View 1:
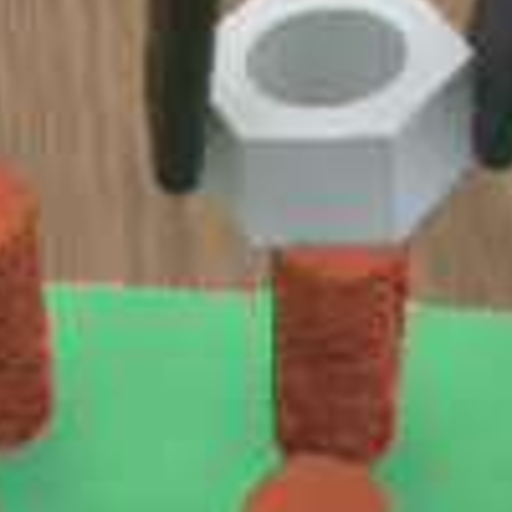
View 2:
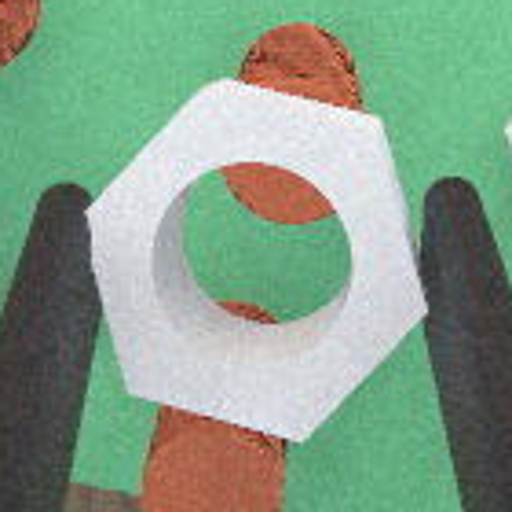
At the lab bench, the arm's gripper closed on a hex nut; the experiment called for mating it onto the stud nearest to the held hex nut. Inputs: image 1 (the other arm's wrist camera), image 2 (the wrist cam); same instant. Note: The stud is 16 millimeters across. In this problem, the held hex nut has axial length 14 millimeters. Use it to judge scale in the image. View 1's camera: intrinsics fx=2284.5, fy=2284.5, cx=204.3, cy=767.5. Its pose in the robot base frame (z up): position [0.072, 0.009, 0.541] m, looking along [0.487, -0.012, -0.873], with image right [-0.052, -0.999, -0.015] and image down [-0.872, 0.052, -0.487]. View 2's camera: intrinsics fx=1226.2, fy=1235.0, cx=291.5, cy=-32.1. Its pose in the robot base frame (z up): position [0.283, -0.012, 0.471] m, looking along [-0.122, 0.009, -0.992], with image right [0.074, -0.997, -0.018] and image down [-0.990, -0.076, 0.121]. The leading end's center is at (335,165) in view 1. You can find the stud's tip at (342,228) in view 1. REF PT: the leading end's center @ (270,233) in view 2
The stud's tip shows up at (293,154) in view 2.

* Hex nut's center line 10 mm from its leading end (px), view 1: (328,86)
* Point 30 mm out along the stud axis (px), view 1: (353,21)
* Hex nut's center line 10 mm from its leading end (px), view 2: (256,255)
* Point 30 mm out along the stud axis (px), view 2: (286,257)
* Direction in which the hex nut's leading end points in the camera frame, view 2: [0.10, 0.03, 0.99]
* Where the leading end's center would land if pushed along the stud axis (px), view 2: (275,188)
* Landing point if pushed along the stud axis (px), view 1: (330,255)
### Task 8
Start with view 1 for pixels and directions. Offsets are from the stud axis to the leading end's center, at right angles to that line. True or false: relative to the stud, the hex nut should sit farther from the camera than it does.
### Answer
True
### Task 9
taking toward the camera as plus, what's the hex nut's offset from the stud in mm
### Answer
+3.9 mm
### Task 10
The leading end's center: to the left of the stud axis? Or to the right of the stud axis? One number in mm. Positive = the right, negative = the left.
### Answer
-1.2
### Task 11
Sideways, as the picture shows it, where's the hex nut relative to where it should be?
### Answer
Too far left
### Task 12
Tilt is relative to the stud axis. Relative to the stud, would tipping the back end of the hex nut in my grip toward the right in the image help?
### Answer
Yes
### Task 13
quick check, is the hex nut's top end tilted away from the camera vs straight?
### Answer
yes
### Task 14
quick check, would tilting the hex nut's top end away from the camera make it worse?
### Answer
yes
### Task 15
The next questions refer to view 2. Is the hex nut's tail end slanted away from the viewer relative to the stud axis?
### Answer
No
